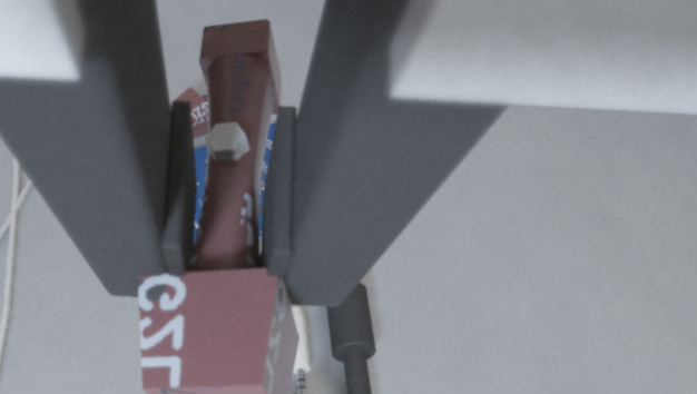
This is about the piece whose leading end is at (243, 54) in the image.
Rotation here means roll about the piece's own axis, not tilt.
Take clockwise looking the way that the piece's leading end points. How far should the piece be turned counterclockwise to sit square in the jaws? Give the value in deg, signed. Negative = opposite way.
-13.6
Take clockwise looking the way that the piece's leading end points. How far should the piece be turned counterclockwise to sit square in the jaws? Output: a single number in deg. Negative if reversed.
-13.6
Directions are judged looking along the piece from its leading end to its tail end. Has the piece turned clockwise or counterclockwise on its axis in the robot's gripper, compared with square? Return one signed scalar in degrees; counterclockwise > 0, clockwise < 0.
-13.6
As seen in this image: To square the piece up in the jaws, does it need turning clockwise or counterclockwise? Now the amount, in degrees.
Clockwise, 13.6°
